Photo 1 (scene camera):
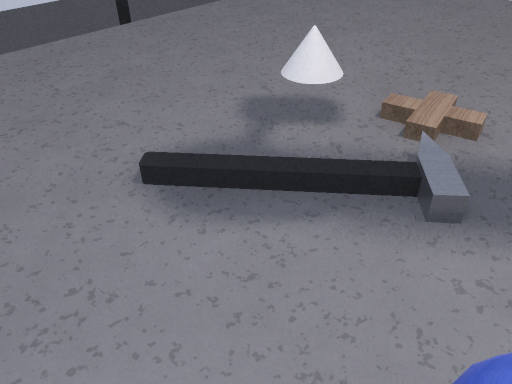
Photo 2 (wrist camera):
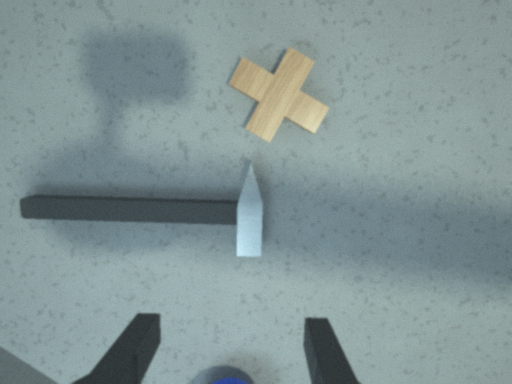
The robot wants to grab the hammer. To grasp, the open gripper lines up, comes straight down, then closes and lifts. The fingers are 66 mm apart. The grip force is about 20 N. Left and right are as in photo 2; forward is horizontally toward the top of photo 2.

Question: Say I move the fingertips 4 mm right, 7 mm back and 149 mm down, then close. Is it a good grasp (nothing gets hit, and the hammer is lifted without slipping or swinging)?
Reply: Yes.

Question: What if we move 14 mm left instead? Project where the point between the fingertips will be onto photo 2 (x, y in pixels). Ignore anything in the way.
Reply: (201, 329)

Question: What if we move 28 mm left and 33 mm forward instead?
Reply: (168, 261)

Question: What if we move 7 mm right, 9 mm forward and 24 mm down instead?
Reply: (248, 285)

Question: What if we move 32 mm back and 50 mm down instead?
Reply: (239, 325)
